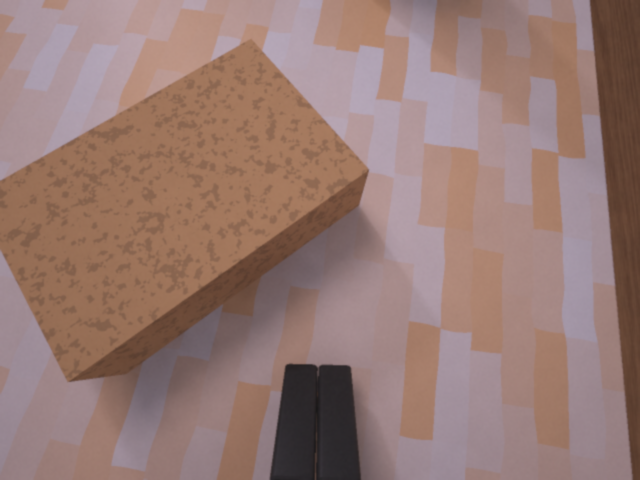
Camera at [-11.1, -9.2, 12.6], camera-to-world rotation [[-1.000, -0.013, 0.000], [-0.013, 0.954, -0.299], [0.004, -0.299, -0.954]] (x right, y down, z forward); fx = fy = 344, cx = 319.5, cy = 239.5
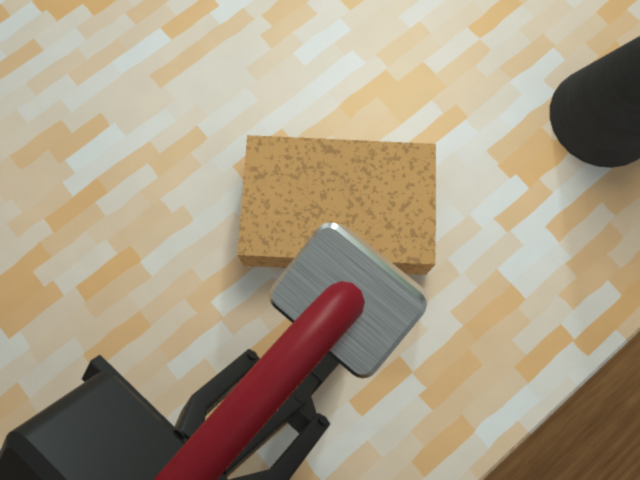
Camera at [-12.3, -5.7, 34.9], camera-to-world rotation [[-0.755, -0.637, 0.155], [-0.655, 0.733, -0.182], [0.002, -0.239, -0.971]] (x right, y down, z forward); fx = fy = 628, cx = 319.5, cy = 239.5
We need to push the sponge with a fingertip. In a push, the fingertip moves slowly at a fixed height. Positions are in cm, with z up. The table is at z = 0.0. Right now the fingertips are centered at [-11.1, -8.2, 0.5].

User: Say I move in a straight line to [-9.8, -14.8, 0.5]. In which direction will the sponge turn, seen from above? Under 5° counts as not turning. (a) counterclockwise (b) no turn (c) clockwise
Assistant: a

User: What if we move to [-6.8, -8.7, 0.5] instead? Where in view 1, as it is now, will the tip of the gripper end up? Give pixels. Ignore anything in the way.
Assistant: [191, 361]
